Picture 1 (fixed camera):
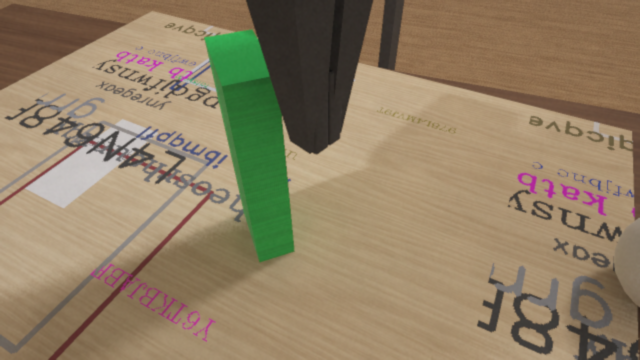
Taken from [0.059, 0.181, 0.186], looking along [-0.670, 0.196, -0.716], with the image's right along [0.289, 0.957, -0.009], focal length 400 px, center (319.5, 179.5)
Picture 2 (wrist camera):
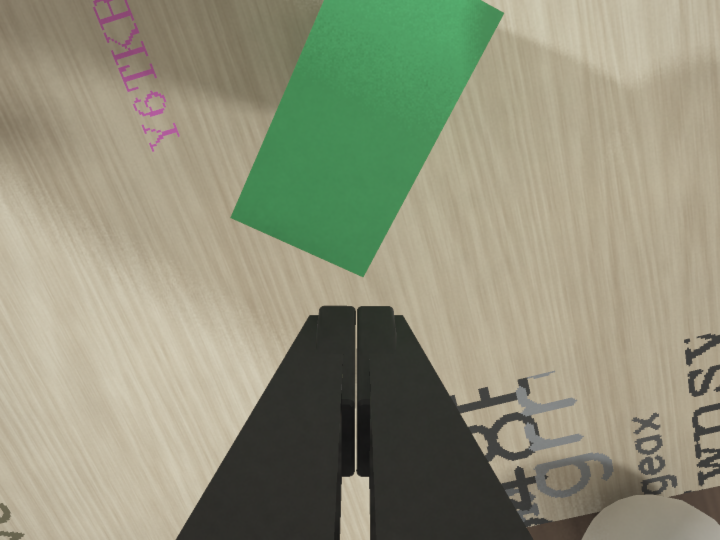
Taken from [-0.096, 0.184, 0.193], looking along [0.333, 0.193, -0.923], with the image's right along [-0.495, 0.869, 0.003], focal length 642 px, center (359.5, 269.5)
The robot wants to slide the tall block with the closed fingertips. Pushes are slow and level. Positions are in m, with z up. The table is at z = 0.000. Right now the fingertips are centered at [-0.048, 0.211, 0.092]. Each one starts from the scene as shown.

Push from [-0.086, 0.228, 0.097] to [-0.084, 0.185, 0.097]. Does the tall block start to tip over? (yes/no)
yes

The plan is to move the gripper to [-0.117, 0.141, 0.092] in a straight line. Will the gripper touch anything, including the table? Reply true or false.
true
